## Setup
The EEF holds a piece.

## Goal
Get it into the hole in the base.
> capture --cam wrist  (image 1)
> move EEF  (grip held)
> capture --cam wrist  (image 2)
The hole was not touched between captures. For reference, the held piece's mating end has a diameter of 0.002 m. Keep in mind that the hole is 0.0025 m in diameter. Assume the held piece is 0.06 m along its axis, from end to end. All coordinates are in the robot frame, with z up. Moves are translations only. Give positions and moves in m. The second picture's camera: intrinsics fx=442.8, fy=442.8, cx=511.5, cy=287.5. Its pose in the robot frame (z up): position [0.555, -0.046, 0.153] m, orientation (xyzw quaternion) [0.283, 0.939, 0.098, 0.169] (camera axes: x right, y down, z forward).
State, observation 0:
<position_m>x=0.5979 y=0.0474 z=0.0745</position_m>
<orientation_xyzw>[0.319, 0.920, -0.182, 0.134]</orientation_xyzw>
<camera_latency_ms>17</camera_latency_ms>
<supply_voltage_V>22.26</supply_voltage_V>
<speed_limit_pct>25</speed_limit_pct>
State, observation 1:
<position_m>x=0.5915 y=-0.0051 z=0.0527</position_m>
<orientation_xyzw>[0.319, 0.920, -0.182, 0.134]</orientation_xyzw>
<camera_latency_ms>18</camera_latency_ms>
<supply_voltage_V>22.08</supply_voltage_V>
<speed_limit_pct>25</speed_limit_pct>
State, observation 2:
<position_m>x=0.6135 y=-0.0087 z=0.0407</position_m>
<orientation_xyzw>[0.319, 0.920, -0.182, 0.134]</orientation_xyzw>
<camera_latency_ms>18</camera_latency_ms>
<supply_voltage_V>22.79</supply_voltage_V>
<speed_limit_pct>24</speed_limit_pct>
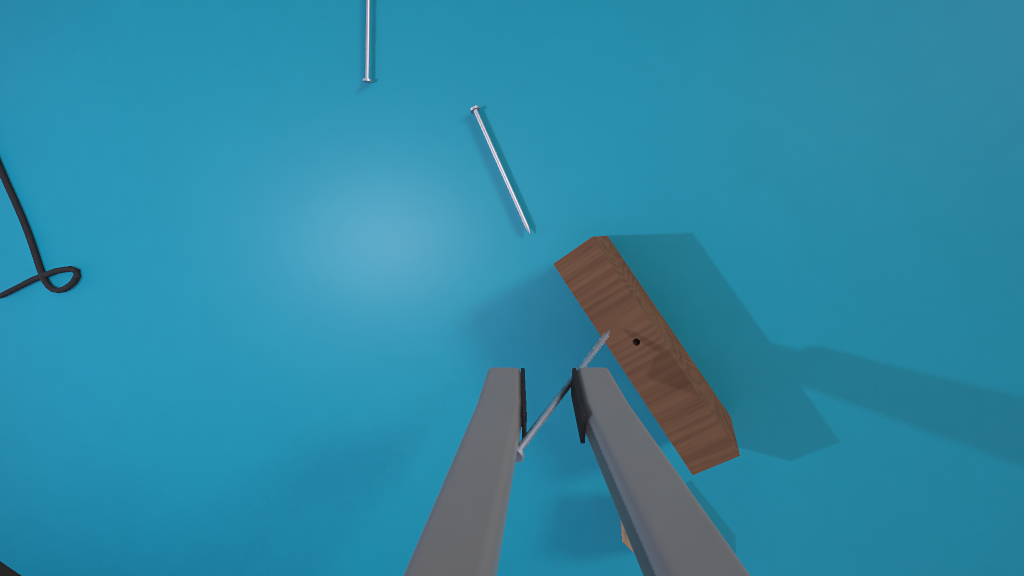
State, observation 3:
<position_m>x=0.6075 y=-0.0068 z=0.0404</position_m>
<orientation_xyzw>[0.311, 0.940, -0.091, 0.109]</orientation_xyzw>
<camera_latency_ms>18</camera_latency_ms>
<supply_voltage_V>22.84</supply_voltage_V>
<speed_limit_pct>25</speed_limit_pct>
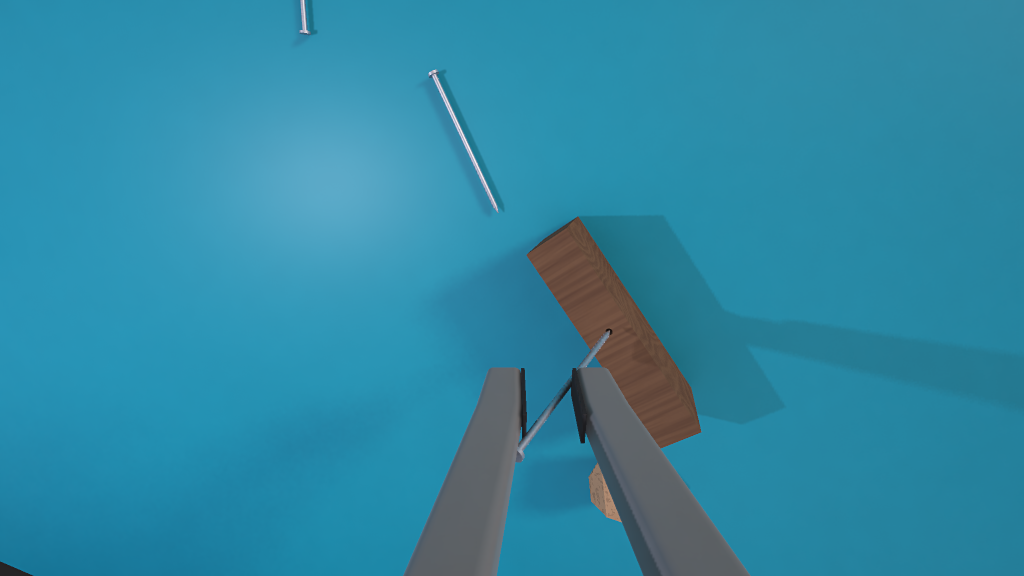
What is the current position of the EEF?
x=0.6075 y=-0.0068 z=0.0404

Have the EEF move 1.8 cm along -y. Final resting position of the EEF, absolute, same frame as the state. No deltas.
x=0.6075 y=-0.0248 z=0.0404

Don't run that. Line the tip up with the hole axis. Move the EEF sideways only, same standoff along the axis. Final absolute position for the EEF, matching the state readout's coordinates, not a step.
x=0.6090 y=-0.0053 z=0.0404

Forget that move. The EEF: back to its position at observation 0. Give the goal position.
x=0.5979 y=0.0474 z=0.0745
